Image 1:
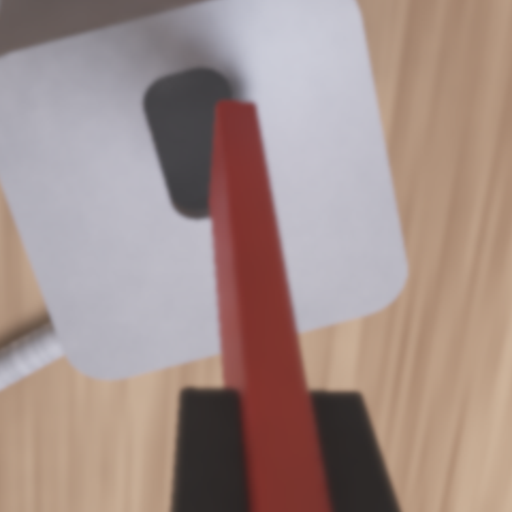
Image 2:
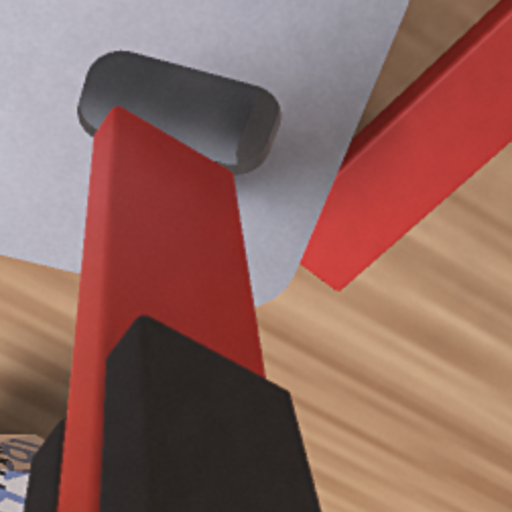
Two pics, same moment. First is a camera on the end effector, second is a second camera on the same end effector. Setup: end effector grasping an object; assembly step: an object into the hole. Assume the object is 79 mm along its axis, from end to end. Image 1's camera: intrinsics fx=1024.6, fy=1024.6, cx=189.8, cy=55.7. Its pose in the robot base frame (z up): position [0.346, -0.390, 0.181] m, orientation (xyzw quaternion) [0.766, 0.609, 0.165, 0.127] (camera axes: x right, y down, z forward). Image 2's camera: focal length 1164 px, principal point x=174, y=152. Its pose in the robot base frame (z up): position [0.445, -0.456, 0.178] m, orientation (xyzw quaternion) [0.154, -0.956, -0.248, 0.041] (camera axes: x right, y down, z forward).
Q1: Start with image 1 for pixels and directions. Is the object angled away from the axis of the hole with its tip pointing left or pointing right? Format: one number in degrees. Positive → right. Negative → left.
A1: 4.4
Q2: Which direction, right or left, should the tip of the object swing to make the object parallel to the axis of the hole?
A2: left
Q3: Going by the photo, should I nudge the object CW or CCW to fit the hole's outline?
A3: Nudge it 16.6° CCW.
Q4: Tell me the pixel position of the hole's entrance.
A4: x=199, y=146
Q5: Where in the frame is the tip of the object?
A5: x=232, y=154
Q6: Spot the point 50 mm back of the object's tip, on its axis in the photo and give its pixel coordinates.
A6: x=261, y=391
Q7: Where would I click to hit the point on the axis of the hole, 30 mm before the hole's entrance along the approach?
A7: x=225, y=259
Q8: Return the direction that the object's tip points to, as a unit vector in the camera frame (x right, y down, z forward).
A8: [-0.02, -0.41, 0.91]
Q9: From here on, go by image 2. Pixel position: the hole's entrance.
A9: x=179, y=114
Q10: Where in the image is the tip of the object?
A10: x=164, y=156
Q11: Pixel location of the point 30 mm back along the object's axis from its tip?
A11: x=168, y=277
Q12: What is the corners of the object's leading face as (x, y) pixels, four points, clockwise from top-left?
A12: x=117, y=107, x=230, y=173, x=209, y=202, x=96, y=137
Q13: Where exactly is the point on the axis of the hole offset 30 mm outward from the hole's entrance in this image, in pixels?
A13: x=181, y=243
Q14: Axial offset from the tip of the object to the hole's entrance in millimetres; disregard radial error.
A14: 3.6 mm
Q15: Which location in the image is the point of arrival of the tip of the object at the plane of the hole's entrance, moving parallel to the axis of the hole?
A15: x=164, y=142
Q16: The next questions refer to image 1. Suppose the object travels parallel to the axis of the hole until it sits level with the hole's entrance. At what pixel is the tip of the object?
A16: x=229, y=142
